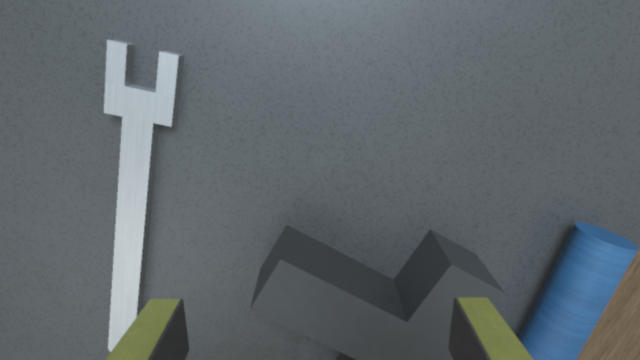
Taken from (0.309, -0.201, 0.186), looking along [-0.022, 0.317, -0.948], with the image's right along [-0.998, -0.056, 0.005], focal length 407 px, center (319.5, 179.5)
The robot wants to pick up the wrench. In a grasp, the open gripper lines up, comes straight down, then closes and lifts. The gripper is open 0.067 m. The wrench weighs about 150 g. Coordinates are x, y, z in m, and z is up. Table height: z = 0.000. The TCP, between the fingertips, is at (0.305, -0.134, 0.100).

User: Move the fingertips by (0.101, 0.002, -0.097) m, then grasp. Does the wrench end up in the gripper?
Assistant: Yes

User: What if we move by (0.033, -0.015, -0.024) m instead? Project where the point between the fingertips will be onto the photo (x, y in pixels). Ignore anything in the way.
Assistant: (211, 224)

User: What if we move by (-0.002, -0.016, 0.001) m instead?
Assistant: (329, 269)
